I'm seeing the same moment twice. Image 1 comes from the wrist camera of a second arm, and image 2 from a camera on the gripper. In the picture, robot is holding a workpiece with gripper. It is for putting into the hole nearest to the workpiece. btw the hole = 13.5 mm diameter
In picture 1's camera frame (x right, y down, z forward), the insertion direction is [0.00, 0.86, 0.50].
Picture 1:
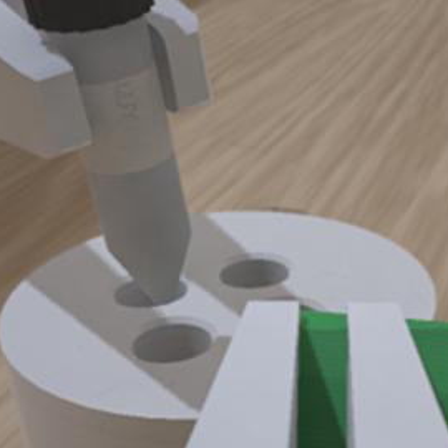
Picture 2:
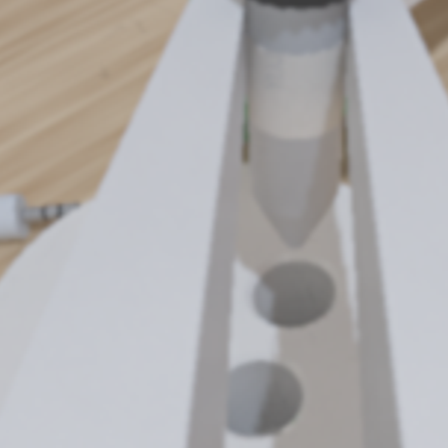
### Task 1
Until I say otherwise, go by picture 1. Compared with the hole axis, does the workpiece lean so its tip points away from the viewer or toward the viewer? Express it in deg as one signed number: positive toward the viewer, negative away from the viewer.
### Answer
-6

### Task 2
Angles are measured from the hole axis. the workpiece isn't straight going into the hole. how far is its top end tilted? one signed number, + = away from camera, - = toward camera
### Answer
-6°

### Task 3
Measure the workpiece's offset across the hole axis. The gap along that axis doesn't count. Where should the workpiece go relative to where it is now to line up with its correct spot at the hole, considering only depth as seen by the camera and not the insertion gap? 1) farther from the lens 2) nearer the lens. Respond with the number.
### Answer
1

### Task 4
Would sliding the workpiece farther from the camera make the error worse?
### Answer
No

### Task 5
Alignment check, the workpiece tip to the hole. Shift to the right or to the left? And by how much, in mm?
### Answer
right, 0.3 mm
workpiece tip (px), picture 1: (164, 299)
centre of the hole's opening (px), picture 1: (171, 338)
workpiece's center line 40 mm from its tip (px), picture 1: (104, 57)
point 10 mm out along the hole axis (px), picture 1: (164, 285)
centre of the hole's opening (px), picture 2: (293, 289)
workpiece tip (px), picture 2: (294, 241)
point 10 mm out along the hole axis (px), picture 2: (284, 250)
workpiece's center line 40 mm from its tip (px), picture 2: (296, 19)
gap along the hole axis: 9.0 mm
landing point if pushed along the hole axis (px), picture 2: (301, 276)
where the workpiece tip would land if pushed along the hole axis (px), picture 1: (170, 347)

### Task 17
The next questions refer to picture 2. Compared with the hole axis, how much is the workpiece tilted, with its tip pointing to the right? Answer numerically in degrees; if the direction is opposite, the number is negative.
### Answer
-8

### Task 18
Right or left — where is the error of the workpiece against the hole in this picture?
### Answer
Right

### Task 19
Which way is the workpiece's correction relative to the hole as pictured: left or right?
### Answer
Left

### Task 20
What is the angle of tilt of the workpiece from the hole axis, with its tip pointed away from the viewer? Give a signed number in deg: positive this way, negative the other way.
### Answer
-2
